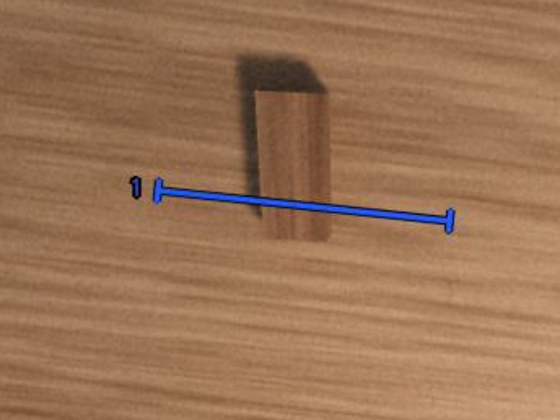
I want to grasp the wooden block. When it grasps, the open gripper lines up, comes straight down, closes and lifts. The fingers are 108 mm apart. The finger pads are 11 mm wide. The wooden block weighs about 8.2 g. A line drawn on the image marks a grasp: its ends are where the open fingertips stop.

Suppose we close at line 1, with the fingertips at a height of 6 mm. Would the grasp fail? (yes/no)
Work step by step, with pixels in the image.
Open fingertips: (157, 190) and (449, 220)
Way in: clear.
The fingers overlap it by 6 mm from their tips.
Width at the pads: 23 mm
Once gripped, the pads press on it head-on.
Weight: about 8.2 g
Center of mass: (295, 167), 13 mm horizontally from the middle of where it's gripped
The pads can hold that.
Answer: no
